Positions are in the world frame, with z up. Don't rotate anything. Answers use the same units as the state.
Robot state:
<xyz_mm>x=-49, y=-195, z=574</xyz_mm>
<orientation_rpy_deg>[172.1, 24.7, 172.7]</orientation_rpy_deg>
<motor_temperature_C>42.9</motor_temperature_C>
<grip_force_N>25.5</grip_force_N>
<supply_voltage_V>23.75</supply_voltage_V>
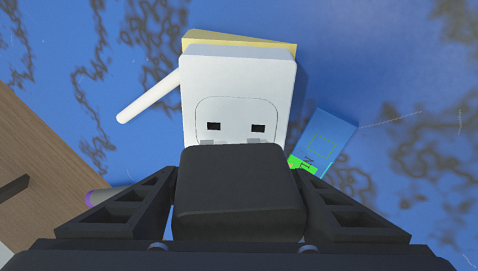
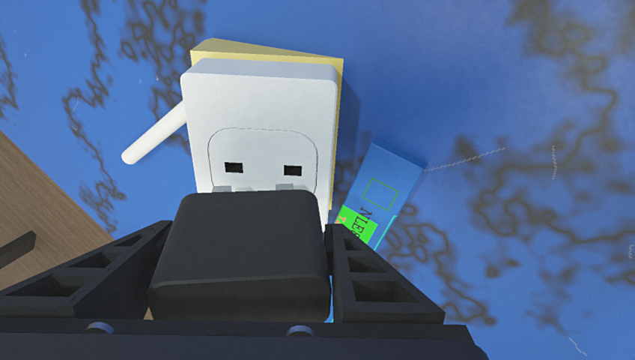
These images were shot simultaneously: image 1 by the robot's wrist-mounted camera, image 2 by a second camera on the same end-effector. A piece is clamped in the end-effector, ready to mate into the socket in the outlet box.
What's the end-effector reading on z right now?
574
